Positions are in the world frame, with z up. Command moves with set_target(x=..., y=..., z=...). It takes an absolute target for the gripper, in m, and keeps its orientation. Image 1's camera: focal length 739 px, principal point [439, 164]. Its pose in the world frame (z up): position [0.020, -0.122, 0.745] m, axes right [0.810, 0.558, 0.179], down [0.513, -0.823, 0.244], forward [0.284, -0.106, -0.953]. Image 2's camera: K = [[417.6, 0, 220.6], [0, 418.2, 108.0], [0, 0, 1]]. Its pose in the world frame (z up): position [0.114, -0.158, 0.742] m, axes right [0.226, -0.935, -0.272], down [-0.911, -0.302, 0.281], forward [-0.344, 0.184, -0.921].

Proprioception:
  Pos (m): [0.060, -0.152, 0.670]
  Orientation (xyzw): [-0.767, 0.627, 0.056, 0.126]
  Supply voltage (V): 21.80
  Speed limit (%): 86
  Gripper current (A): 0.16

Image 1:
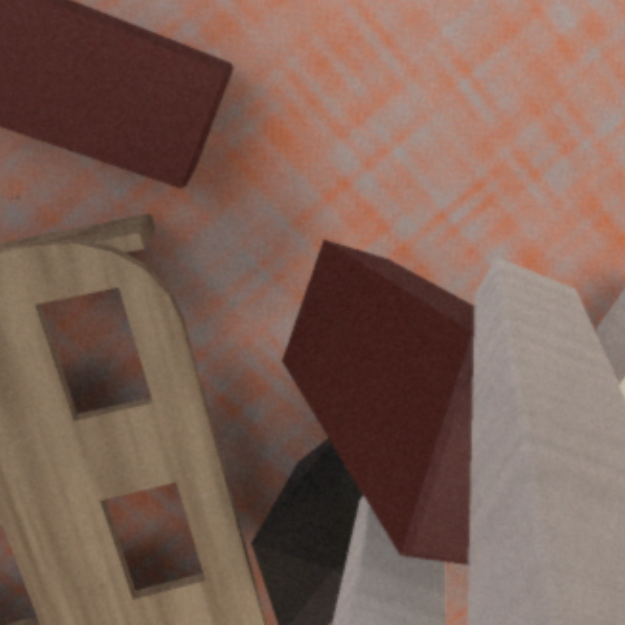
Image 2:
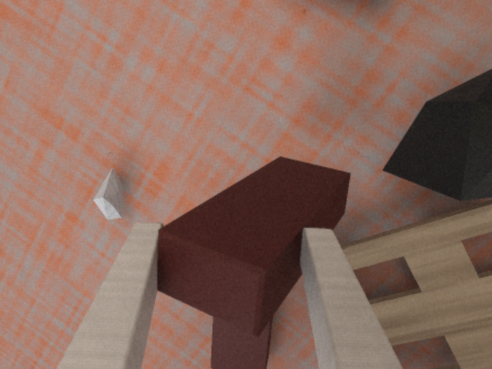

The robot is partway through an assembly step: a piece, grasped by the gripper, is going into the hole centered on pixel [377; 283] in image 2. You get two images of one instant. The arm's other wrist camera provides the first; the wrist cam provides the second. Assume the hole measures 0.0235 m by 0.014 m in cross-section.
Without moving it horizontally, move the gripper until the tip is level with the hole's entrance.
set_target(x=0.060, y=-0.152, z=0.664)
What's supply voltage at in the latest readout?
21.80 V
